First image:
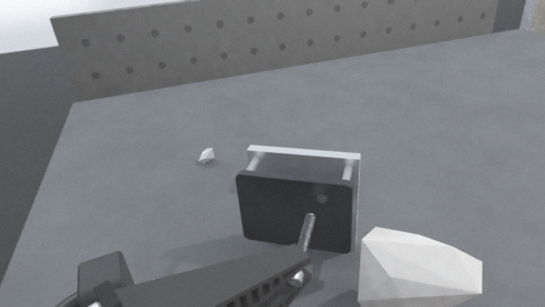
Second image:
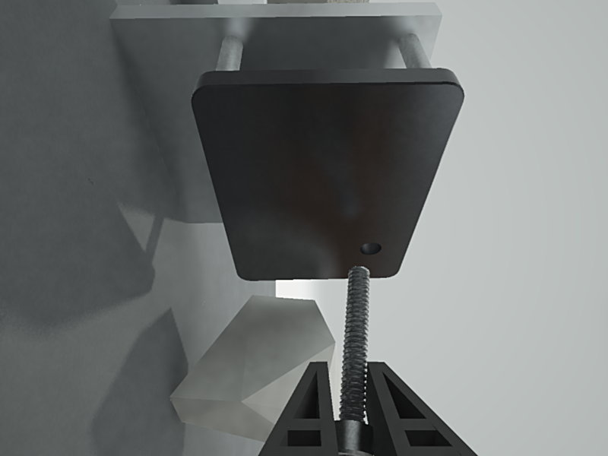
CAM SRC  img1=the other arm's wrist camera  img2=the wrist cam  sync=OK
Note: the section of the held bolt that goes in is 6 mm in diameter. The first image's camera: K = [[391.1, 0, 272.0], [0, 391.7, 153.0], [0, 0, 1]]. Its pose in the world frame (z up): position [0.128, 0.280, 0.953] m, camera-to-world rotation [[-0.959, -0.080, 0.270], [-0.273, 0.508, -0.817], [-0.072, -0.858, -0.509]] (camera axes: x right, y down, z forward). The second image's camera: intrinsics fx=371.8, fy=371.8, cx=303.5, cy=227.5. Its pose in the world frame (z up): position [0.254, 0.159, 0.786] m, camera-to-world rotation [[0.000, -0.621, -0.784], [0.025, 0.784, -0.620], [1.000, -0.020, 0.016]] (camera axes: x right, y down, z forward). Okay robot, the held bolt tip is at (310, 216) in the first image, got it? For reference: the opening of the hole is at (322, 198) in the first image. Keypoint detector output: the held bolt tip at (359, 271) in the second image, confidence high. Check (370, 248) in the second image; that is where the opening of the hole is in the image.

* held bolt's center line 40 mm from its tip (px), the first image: (294, 274)
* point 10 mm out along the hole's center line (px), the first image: (319, 209)
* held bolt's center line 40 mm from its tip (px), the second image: (351, 431)
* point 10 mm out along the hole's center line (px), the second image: (375, 277)
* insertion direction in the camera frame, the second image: [-0.03, -0.78, 0.62]
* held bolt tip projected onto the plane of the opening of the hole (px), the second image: (354, 239)
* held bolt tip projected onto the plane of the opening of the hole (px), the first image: (314, 204)

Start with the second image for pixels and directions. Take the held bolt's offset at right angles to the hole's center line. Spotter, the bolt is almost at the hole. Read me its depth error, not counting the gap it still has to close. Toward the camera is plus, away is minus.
+5.9 mm

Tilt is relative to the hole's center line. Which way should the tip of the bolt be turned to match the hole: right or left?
Left

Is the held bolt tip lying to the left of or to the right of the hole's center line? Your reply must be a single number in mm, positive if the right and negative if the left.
-4.3

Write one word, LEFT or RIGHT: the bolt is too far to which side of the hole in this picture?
LEFT

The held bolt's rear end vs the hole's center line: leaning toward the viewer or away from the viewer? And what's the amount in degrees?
toward, 2.9°
